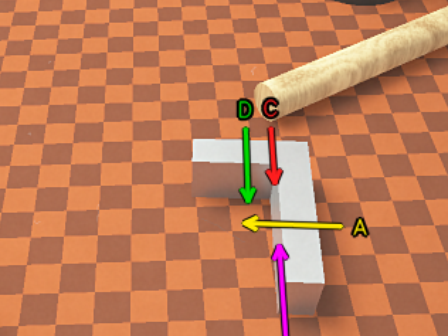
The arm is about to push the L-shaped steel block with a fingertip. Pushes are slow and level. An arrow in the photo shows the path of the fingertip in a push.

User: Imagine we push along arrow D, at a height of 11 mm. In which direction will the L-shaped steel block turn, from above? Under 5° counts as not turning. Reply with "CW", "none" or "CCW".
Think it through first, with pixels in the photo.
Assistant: The push goes from (245, 129) to (248, 200).
In the photo, it goes mostly down.
The center of mass is at (272, 204). Projected to the push's height, it's at (271, 209).
The push's line passes left of the center of mass.
Pushing down, left of the center of mass, turns it counterclockwise.
Answer: CCW
